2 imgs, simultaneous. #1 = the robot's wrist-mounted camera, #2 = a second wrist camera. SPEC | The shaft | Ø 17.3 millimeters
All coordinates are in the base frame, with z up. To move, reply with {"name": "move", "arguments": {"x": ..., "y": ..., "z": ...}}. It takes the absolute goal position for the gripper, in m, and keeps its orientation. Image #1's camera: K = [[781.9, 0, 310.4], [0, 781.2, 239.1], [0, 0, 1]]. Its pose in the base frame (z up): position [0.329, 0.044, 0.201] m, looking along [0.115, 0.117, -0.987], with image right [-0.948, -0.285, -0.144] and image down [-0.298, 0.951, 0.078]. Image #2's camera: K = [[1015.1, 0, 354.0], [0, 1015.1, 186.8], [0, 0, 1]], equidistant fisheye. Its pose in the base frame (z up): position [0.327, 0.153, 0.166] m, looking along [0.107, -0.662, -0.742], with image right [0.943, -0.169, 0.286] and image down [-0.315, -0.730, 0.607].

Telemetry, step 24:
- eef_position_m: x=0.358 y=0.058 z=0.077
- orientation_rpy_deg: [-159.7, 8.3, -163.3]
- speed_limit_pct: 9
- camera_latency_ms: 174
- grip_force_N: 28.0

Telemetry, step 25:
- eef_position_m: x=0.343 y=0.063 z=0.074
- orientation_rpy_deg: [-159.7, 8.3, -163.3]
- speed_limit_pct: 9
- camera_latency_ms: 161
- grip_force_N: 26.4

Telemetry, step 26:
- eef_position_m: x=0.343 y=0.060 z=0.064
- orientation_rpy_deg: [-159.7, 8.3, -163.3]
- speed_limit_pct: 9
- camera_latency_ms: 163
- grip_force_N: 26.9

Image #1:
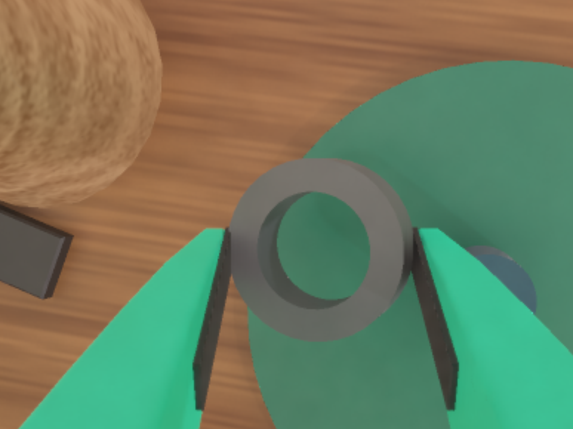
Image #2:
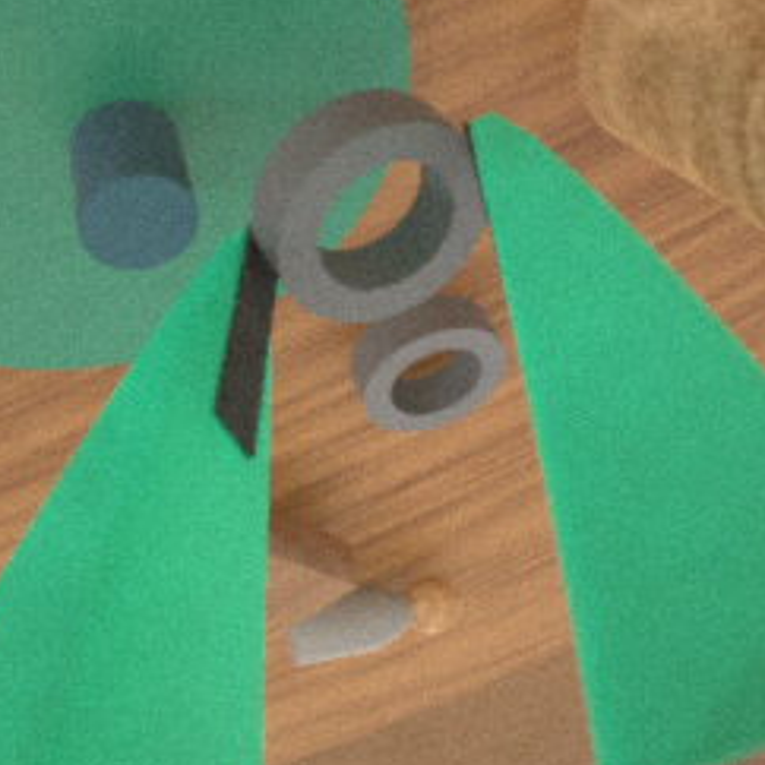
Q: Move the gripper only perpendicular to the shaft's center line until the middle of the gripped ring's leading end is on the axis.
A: {"name": "move", "arguments": {"x": 0.313, "y": 0.062, "z": 0.064}}

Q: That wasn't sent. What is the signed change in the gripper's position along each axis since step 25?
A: x=0.000 y=-0.003 z=-0.010

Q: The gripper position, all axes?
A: x=0.343 y=0.060 z=0.064
